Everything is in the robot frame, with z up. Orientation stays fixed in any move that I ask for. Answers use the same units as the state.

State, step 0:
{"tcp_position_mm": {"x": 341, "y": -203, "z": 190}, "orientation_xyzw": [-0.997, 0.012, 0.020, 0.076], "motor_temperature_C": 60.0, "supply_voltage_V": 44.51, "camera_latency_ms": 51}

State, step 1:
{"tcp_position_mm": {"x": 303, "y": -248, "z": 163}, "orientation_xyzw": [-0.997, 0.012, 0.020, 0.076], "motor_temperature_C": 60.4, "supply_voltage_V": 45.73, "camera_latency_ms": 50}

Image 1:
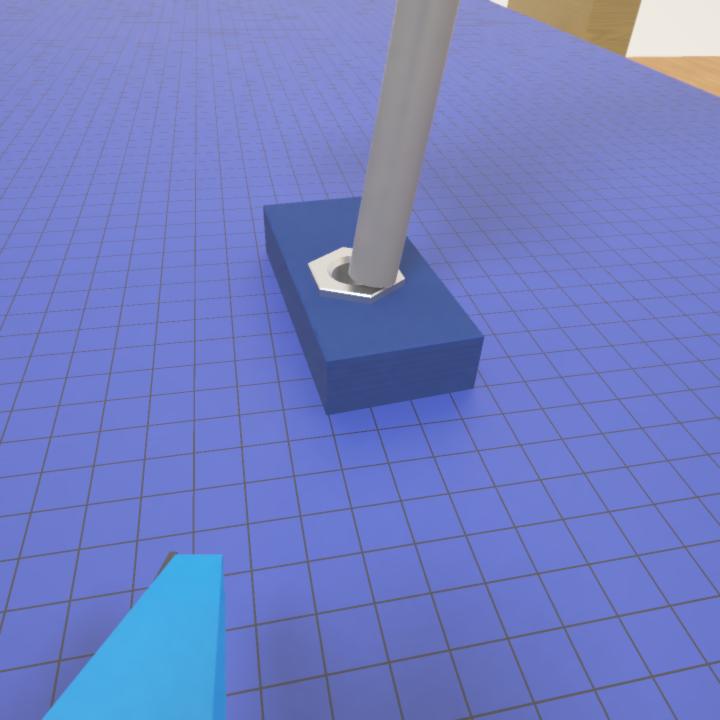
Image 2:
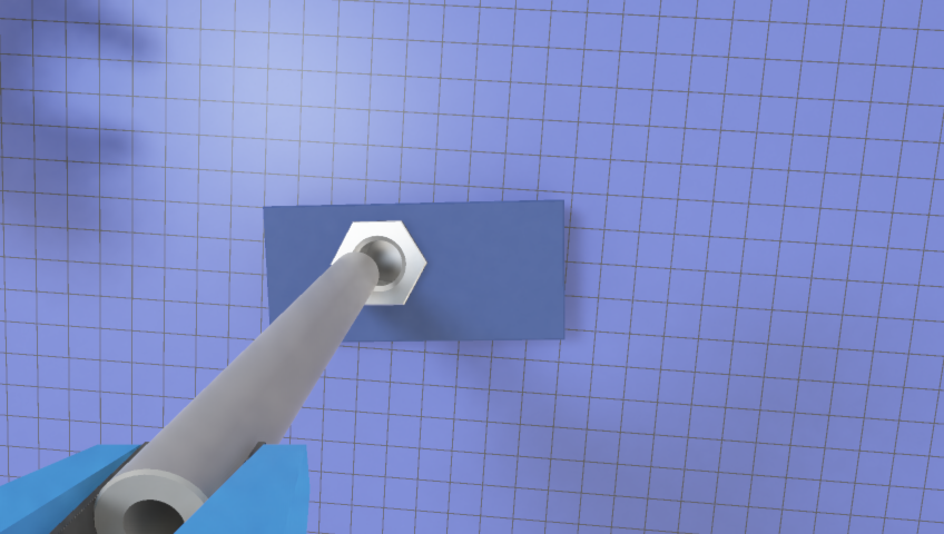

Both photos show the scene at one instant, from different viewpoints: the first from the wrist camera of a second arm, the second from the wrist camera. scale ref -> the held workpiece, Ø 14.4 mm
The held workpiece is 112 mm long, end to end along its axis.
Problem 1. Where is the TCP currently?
{"x": 303, "y": -248, "z": 163}
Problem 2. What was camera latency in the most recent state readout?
50 ms
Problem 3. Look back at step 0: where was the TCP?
{"x": 341, "y": -203, "z": 190}
